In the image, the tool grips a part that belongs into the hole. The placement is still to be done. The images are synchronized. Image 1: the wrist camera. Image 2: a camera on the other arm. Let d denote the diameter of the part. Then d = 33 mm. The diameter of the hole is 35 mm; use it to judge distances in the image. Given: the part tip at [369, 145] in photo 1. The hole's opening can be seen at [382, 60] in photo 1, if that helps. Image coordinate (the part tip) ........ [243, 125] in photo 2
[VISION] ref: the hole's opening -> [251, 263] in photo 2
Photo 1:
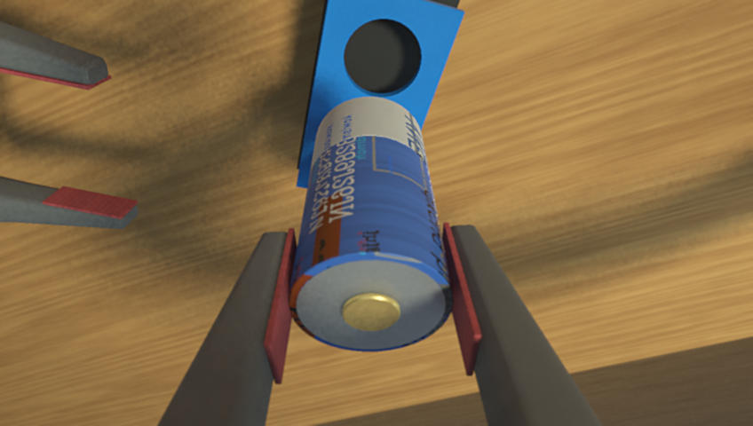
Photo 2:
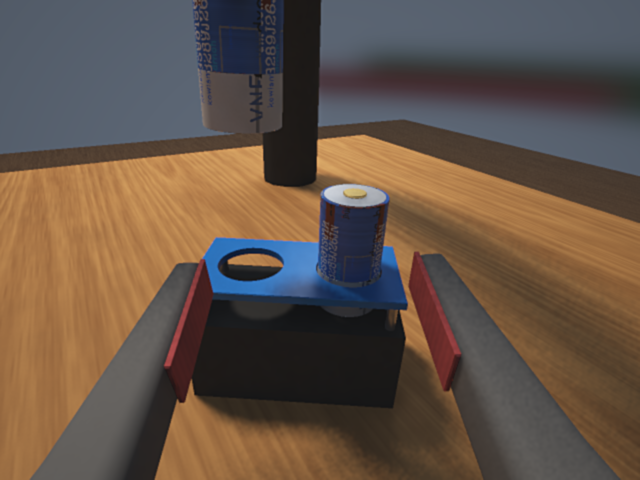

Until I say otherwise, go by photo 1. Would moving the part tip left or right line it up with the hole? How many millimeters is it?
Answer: 7.8 mm right
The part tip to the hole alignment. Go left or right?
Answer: Right
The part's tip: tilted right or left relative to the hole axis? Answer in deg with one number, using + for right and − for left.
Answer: 1
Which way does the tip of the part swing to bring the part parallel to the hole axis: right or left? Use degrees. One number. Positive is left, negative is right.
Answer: 1
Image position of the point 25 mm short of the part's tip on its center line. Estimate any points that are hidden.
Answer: [369, 196]
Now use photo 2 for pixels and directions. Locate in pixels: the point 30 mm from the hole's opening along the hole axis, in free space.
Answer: [248, 211]
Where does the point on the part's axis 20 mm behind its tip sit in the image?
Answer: [241, 74]
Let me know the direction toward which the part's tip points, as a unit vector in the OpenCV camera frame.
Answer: [-0.06, 0.88, 0.48]
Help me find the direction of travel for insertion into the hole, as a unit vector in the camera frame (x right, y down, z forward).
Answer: [-0.03, 0.88, 0.47]
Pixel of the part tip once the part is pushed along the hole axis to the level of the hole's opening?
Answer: [251, 271]
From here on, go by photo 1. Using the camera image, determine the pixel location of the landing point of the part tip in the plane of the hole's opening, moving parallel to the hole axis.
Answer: [365, 59]
